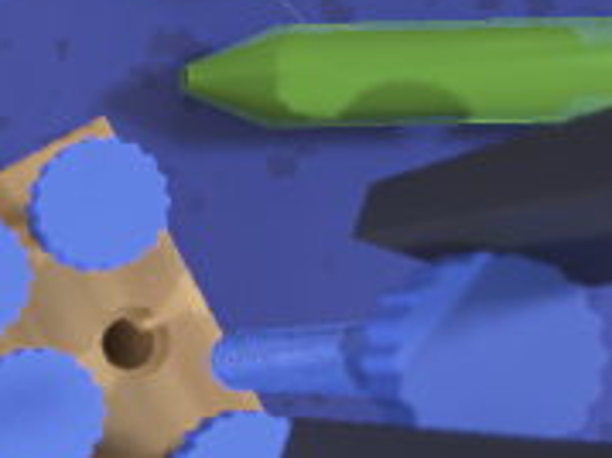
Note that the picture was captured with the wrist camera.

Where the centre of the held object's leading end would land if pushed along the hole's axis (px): [139, 363]
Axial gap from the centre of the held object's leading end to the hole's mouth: 35.8 mm
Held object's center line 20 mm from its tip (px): [321, 359]
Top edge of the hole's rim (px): [130, 316]
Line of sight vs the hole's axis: 19°
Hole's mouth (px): [131, 343]
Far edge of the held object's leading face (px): [267, 358]
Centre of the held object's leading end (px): [237, 360]
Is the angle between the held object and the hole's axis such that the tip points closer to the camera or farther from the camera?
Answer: Closer
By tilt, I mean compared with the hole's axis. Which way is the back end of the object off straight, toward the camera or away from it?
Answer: Away from the camera, by 2°.
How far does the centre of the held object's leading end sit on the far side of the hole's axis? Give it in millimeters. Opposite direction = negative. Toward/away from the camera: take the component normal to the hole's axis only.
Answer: 1.1
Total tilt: 2°
